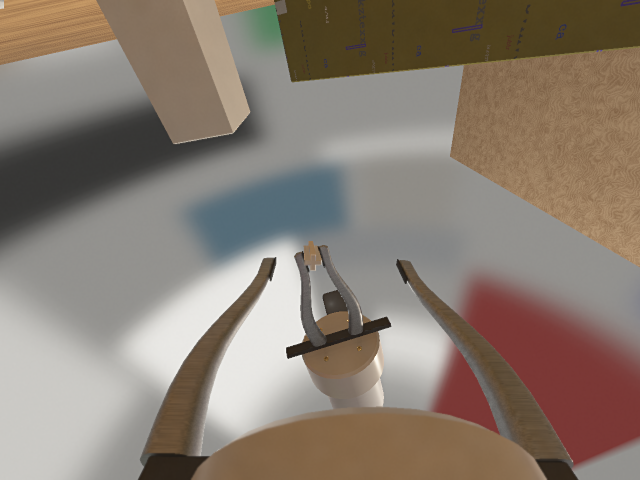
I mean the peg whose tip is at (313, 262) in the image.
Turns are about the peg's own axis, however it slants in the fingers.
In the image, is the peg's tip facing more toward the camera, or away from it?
Toward
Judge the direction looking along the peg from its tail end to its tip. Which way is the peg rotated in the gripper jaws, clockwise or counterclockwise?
Counterclockwise
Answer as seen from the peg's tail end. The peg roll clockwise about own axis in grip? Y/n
No
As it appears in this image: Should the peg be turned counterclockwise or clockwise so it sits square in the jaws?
Counterclockwise
